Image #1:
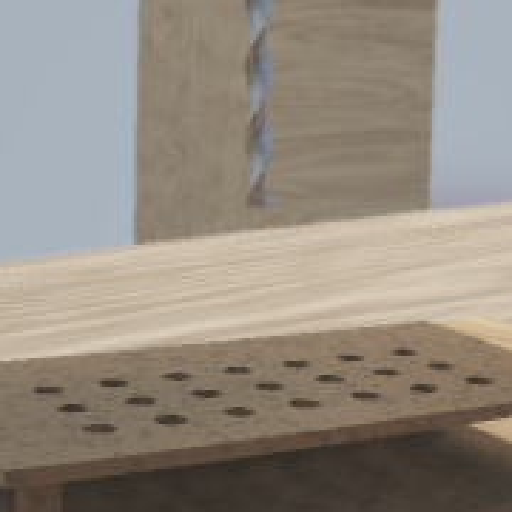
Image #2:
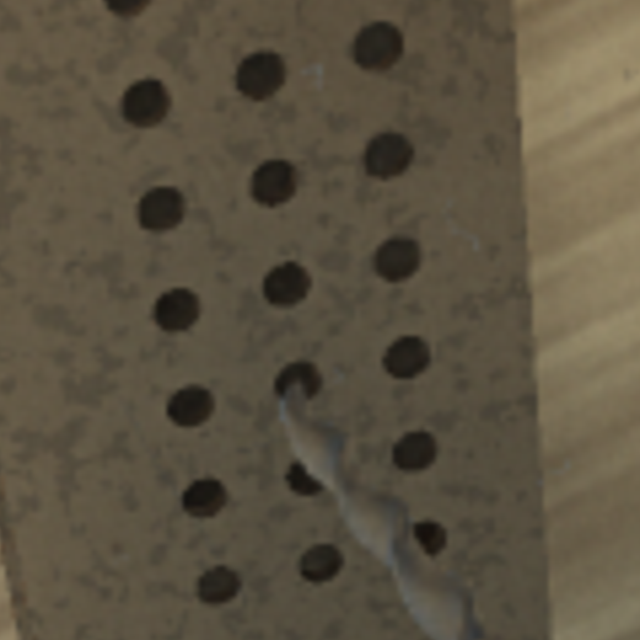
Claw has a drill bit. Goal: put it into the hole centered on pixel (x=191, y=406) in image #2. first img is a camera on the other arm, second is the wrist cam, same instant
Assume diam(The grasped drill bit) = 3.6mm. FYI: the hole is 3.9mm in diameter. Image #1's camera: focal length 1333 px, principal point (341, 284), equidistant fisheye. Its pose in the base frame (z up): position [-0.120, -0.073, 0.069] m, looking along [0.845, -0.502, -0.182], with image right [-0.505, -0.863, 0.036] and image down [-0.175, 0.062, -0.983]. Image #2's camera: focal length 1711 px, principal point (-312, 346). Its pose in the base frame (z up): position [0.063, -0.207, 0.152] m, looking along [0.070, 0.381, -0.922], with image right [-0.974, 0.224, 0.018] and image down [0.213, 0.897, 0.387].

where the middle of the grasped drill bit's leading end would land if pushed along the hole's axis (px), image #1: (253, 372)
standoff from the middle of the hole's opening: 22.1 mm
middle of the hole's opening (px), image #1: (177, 376)
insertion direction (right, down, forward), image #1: [-0.04, 0.98, 0.18]
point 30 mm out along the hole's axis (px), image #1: (181, 144)
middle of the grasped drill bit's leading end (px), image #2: (293, 405)
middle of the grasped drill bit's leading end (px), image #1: (257, 205)
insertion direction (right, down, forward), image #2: [-0.02, -0.39, 0.92]
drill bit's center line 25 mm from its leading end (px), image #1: (258, 10)
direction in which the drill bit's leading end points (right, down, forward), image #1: [-0.01, 0.98, 0.18]
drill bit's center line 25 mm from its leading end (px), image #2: (447, 606)

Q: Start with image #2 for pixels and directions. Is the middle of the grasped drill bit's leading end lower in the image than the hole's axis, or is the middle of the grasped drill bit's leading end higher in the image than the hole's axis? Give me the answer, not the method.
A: higher

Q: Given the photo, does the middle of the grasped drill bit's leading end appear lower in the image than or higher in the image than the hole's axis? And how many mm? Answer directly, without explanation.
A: higher, 10.3 mm
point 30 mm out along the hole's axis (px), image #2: (322, 596)
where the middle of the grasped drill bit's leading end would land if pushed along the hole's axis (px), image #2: (198, 290)

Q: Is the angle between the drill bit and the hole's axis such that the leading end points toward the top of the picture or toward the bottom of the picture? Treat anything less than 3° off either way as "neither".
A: neither
